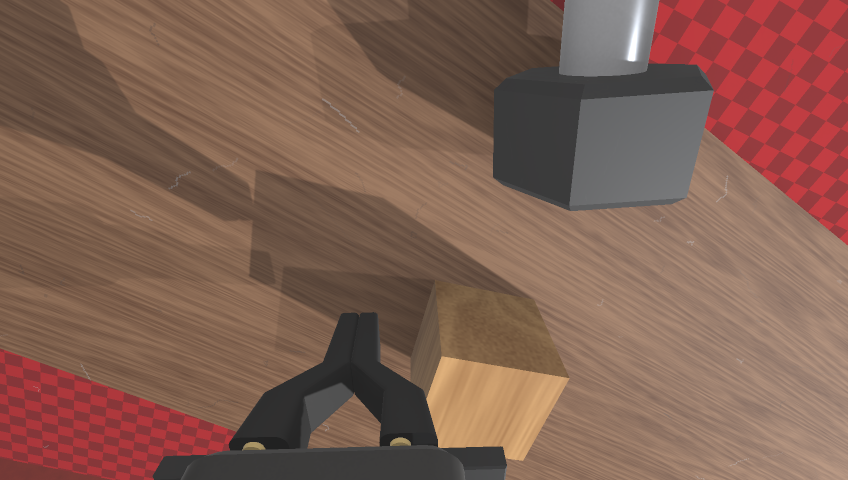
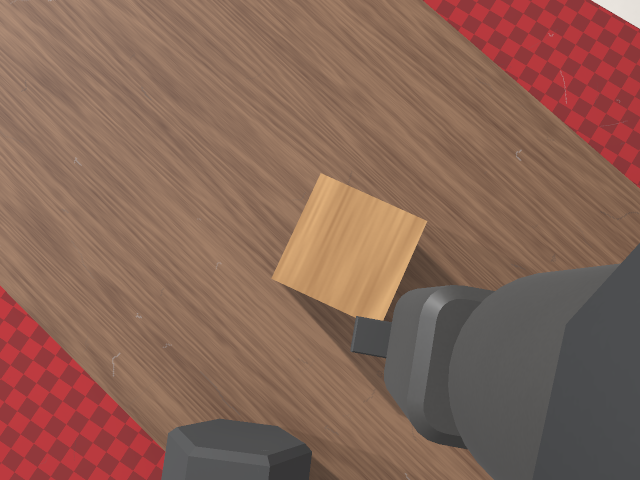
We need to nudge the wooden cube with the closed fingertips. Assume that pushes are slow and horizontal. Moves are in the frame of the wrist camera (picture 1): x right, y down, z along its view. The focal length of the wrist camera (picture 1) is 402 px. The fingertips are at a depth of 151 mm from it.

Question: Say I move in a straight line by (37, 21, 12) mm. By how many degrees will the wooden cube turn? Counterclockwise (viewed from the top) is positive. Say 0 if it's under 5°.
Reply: 0

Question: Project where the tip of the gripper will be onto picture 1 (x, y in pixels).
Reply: (457, 375)

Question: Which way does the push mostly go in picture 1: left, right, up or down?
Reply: right

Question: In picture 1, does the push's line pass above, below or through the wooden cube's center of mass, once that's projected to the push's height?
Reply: Through it

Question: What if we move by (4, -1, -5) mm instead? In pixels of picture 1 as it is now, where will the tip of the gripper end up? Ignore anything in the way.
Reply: (369, 330)

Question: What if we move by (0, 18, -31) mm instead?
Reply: (344, 412)

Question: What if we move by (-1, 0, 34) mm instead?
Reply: (369, 313)

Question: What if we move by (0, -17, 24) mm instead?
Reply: (369, 278)

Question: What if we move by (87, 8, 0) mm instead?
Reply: (591, 350)
